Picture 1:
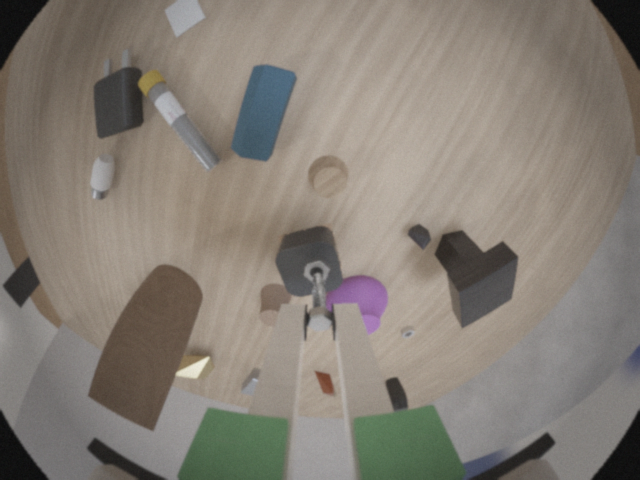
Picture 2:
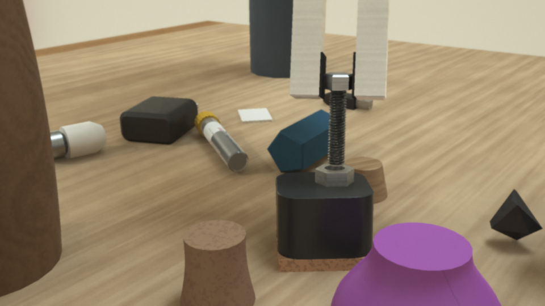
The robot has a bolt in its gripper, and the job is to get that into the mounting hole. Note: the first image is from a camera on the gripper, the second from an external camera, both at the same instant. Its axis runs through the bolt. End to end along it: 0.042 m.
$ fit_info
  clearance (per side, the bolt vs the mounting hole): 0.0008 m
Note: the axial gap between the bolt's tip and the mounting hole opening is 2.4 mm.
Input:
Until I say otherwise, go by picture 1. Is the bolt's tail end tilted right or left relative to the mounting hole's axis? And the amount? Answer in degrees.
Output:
right, 1 degree
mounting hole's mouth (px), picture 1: (316, 272)
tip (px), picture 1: (318, 277)
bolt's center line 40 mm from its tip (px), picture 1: (319, 321)
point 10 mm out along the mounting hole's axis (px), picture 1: (316, 281)
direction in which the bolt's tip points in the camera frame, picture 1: [-0.03, -0.44, 0.90]
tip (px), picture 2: (336, 164)
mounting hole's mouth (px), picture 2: (334, 167)
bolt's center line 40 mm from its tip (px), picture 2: (338, 77)
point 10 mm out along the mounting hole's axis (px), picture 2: (334, 147)
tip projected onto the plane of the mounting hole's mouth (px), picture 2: (336, 169)
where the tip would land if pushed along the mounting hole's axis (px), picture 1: (318, 275)
